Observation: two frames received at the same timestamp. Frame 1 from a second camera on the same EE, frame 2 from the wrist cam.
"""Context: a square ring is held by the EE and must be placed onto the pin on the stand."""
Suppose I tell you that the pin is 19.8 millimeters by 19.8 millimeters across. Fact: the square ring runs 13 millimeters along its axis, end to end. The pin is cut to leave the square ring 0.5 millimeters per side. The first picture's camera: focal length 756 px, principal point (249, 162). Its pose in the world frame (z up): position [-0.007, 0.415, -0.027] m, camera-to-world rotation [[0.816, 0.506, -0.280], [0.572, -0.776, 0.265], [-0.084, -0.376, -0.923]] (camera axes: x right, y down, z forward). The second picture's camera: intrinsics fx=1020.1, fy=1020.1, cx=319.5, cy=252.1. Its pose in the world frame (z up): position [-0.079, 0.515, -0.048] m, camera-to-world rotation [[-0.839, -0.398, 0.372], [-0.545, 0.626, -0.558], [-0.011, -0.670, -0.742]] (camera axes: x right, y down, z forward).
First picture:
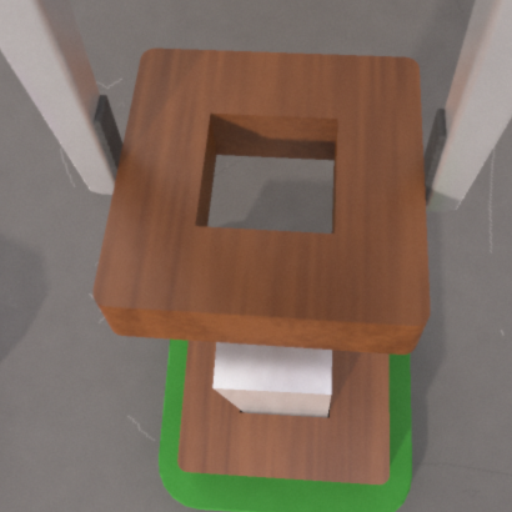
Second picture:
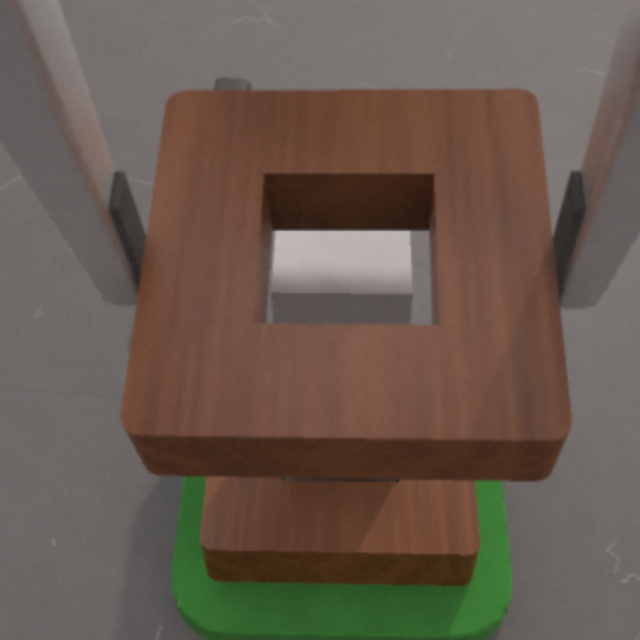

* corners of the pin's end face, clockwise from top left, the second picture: (278, 193), (408, 194), (412, 294), (271, 292)
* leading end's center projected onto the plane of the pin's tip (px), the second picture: (348, 344)
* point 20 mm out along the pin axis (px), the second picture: (343, 138)
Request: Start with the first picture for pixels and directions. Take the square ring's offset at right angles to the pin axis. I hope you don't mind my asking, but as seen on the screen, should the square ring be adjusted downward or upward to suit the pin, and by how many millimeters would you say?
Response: Downward, 18.8 mm
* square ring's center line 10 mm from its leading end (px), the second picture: (347, 257)
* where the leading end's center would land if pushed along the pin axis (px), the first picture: (273, 226)
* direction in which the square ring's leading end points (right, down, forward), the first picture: [0.04, 0.53, 0.85]
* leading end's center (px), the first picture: (270, 209)
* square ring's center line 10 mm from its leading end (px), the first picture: (269, 178)
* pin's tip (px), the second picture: (342, 241)
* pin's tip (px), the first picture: (274, 331)
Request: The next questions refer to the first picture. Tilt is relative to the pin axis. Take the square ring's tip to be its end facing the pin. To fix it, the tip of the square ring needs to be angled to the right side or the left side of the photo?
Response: It needs to be angled to the right side.
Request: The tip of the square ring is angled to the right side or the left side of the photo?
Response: It is angled to the left side.
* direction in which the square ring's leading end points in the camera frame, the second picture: [0.04, 0.53, 0.85]
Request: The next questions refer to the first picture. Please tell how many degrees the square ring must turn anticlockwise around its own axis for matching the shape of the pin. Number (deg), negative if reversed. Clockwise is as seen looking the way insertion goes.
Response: 0.7
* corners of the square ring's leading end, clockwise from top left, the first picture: (153, 91), (409, 102), (417, 356), (107, 335)
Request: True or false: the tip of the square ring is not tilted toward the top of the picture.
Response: True
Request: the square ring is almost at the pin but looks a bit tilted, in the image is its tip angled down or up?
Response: its tip is angled down.
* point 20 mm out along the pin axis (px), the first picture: (267, 308)
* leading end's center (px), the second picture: (349, 298)
